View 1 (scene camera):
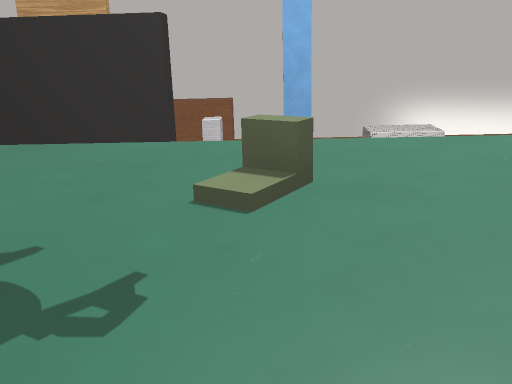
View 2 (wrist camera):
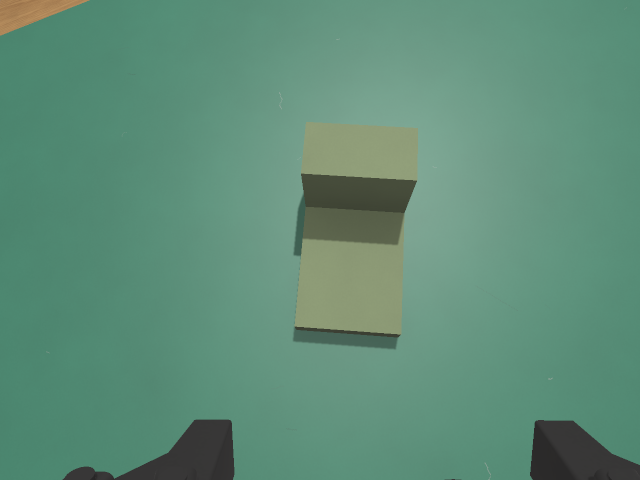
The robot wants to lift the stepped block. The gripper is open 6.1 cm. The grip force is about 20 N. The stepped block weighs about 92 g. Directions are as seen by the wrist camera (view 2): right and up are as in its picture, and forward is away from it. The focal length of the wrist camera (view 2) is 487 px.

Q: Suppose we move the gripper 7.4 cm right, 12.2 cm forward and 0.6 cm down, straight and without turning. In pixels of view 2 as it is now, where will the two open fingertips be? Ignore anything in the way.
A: (443, 346) and (578, 346)

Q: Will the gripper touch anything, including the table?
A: No.

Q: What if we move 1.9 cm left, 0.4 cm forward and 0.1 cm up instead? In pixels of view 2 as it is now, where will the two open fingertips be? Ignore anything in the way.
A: (148, 436) and (435, 436)

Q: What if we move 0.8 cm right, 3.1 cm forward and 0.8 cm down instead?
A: (281, 428) and (509, 428)
